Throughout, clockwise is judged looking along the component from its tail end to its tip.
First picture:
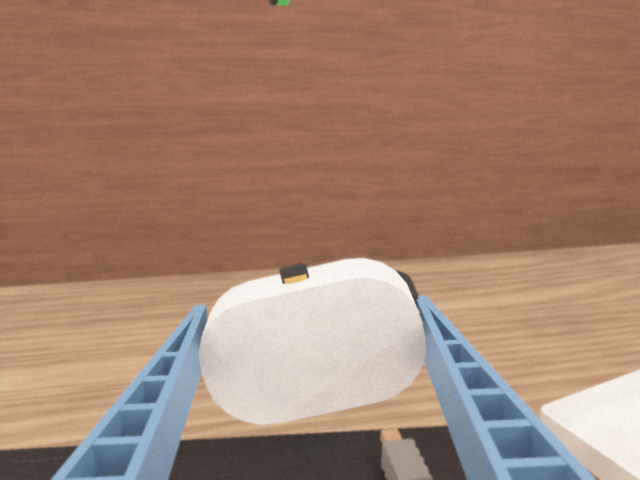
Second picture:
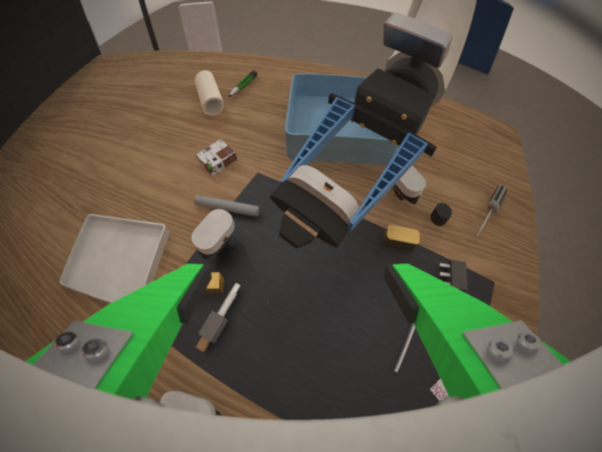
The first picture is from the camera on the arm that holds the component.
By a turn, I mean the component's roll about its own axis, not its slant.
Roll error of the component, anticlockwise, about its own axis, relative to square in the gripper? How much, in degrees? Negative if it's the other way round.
11
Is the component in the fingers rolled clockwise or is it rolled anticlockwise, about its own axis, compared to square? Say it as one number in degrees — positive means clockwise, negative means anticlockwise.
-11
